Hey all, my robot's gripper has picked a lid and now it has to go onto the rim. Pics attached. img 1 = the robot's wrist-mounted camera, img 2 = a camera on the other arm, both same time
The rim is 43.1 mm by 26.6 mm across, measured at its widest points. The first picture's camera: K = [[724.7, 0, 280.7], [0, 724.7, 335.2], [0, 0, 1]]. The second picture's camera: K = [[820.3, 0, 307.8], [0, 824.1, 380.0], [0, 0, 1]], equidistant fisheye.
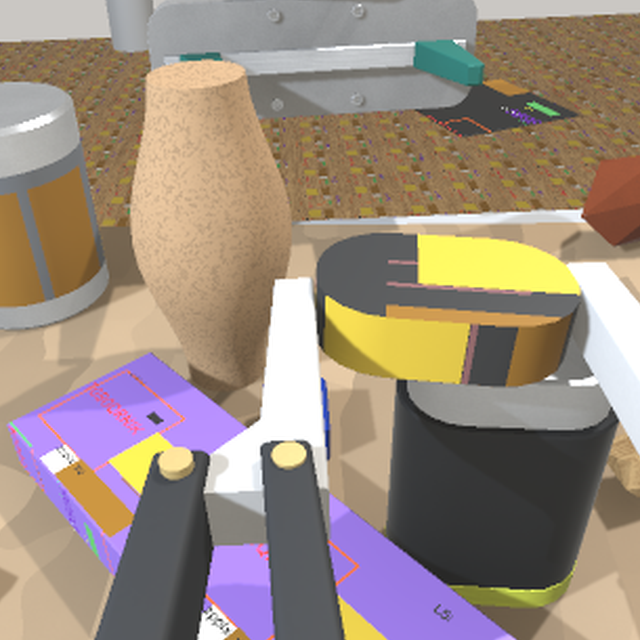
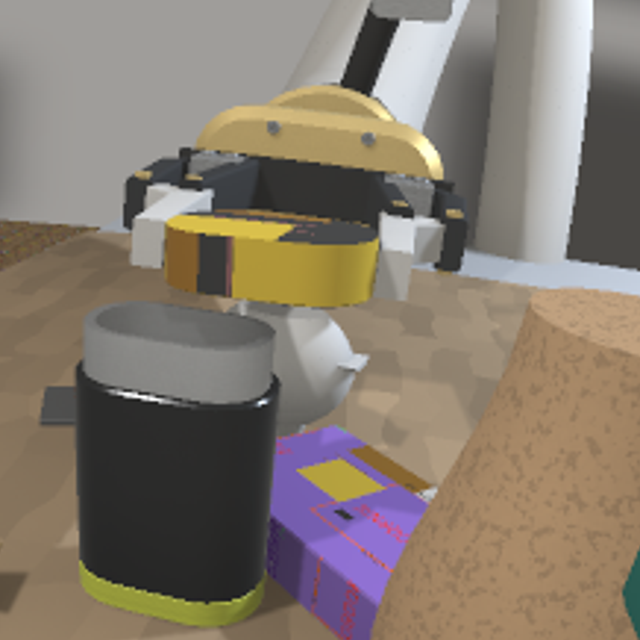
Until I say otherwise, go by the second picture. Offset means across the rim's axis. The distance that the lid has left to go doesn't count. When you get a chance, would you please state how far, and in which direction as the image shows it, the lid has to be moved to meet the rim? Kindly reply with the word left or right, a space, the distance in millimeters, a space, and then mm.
left 19.5 mm
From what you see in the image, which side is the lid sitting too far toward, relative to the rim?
The right
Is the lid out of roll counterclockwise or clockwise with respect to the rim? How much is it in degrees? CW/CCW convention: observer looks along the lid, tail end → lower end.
Clockwise, 2°
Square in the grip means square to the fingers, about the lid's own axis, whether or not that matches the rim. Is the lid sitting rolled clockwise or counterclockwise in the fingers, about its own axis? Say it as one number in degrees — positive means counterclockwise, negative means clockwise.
-8
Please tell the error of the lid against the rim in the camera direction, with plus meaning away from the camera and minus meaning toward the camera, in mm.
+4.8 mm
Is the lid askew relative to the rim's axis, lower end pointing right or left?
Right
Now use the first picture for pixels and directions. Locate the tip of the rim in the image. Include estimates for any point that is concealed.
x=513, y=343
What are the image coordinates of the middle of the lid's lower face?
x=436, y=333
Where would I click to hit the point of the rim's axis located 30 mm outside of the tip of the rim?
x=537, y=213
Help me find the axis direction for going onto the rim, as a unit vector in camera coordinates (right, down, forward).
[0.04, 0.81, 0.58]
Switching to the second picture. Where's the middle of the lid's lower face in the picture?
x=269, y=283
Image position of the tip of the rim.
x=178, y=323
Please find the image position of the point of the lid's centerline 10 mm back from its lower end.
x=271, y=240
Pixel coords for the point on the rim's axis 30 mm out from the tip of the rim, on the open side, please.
x=186, y=188
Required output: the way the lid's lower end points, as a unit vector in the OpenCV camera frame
[-0.06, 0.93, 0.36]
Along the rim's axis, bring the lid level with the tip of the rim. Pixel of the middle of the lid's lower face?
x=265, y=322
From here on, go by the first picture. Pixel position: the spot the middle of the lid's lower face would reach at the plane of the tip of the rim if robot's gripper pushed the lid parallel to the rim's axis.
x=432, y=370
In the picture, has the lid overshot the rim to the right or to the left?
It has overshot to the left.
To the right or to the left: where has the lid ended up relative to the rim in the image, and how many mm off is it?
To the left, 15.3 mm
